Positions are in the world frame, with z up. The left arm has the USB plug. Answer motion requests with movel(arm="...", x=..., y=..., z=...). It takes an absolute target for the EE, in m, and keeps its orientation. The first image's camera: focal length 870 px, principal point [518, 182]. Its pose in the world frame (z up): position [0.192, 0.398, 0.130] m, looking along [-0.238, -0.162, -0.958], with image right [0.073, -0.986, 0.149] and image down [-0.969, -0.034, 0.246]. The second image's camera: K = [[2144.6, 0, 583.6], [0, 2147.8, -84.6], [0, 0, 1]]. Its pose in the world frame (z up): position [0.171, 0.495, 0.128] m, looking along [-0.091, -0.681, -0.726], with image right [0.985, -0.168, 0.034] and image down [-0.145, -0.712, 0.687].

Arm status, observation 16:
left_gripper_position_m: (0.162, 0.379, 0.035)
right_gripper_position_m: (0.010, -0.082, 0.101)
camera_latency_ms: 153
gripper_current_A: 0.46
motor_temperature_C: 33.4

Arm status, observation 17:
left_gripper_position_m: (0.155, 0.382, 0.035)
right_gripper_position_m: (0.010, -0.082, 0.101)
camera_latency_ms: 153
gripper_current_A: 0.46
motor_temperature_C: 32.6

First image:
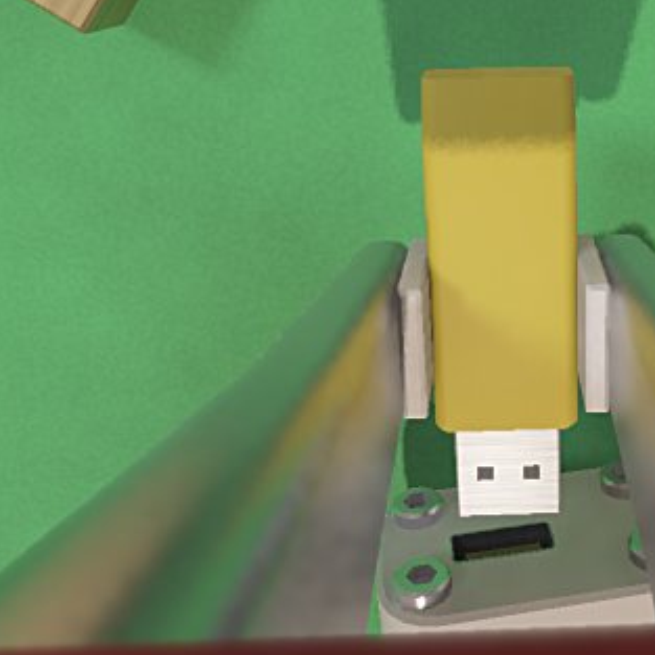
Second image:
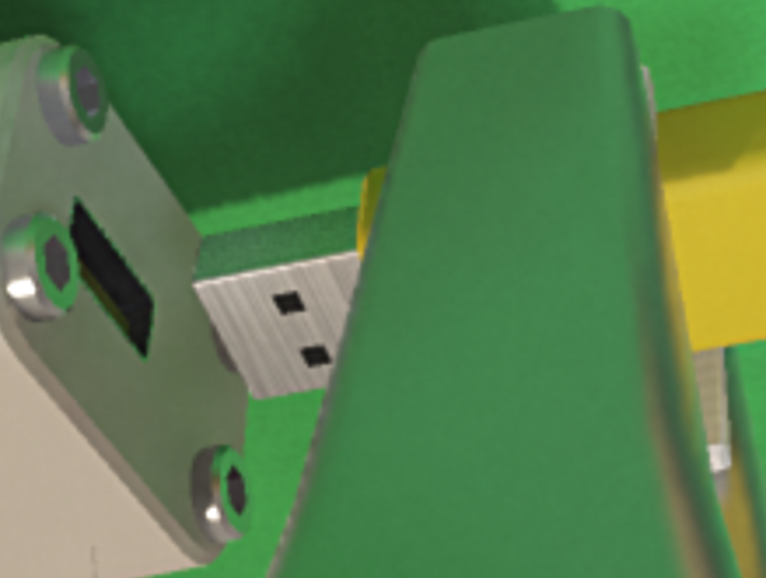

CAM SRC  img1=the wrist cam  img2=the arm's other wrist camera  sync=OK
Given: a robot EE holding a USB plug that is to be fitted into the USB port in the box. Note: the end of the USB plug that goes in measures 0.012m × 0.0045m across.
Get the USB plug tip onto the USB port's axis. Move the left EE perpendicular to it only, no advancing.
movel(arm="left", x=0.155, y=0.383, z=0.030)
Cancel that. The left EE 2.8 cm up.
movel(arm="left", x=0.155, y=0.382, z=0.063)
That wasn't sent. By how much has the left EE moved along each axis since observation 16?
(-0.007, 0.003, 0.000)
